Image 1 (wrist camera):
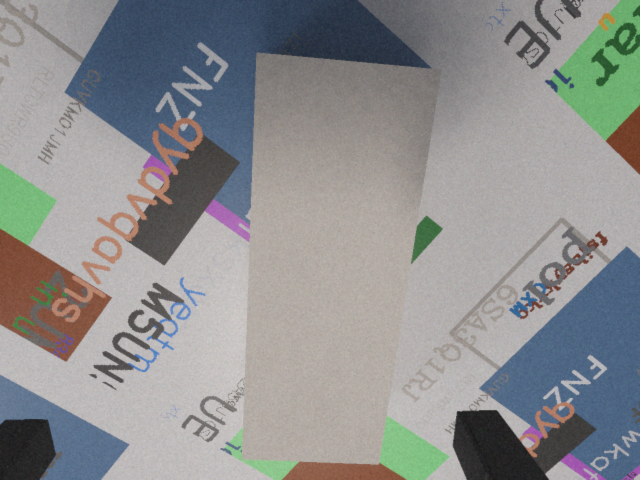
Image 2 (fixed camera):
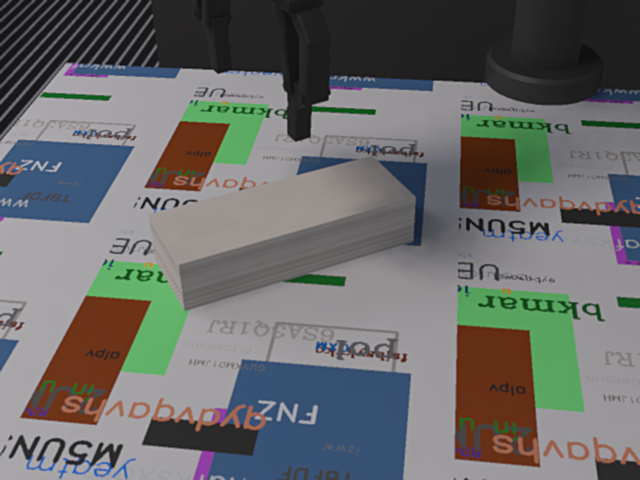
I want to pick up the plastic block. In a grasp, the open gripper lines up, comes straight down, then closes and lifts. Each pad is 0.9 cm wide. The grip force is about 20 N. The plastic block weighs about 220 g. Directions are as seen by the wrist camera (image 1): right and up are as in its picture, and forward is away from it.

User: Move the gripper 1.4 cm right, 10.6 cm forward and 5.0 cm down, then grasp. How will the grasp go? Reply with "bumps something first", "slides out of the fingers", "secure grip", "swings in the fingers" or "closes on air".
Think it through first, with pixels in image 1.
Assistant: Open fingertips: (226, 445) and (414, 441)
Their height above the table: 0.8 cm
Way in: clear.
Between the pads: nothing. They close 0.7 cm to the side of it.
Answer: closes on air

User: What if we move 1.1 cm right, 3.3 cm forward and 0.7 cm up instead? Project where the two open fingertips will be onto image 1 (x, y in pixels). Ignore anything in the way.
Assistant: (161, 361) and (457, 356)

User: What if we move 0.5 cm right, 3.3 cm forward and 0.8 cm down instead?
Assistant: (139, 415) and (436, 409)

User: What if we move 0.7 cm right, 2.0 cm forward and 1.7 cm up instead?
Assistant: (127, 332) and (458, 328)

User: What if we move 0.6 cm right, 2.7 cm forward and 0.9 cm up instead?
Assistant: (133, 359) and (445, 355)
